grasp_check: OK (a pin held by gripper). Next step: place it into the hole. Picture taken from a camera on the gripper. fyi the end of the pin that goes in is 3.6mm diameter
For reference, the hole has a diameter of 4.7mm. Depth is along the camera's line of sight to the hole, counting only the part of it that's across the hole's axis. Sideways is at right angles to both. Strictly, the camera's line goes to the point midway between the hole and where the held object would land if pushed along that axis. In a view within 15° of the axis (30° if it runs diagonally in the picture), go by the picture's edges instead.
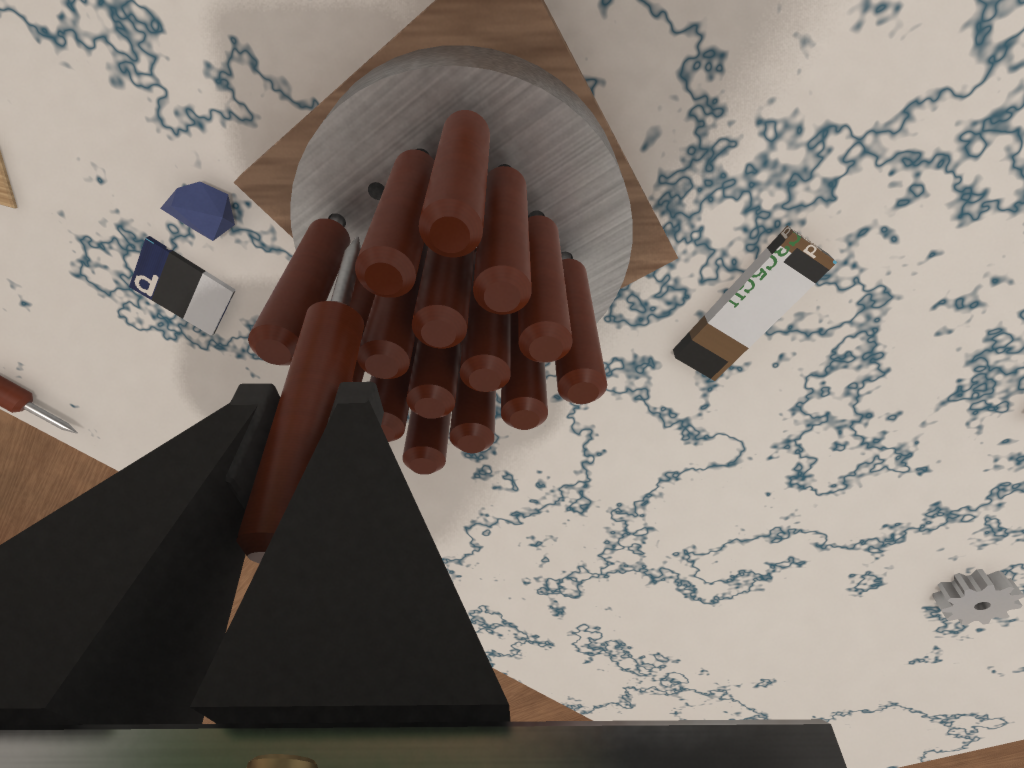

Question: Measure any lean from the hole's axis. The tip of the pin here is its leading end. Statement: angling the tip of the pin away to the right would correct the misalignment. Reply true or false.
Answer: true

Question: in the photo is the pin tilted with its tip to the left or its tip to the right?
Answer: left

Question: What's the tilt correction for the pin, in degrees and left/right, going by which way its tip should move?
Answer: 5° right

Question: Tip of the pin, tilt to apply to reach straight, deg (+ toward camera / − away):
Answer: -10°

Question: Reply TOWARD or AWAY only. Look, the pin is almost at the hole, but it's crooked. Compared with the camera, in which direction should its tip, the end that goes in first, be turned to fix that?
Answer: AWAY

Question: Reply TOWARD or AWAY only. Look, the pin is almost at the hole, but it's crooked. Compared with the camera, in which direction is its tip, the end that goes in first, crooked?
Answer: TOWARD

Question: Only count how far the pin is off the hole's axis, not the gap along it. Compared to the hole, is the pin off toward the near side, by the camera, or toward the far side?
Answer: Toward the near side, 3 mm.

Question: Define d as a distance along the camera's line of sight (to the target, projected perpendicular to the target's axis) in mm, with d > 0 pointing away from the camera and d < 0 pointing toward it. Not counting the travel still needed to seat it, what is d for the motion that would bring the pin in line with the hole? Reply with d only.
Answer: 3

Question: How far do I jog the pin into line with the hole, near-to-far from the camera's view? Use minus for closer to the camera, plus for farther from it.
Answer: +3 mm
